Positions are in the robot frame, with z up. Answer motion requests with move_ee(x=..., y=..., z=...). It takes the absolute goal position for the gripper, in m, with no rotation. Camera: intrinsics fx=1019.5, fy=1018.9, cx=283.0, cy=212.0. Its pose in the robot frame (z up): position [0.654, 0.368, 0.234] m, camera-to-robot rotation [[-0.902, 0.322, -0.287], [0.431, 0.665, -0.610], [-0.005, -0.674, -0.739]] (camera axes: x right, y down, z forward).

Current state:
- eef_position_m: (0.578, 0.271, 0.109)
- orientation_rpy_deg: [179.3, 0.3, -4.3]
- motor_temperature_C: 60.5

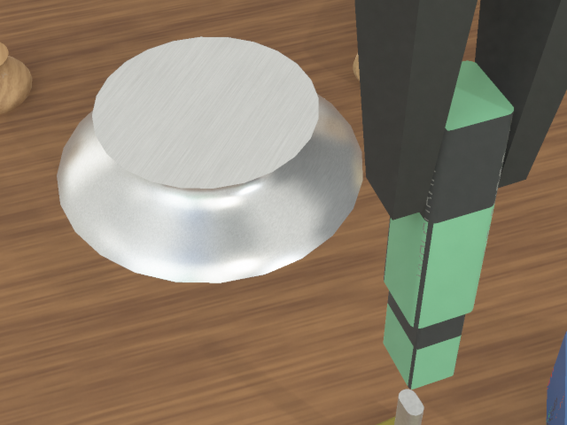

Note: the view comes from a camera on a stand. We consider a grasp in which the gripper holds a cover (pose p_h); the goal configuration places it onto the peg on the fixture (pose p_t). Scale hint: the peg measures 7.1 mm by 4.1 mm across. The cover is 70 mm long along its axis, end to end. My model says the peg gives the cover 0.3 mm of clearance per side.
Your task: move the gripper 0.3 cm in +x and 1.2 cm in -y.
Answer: move_ee(x=0.581, y=0.259, z=0.109)
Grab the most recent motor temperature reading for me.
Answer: 60.5 C
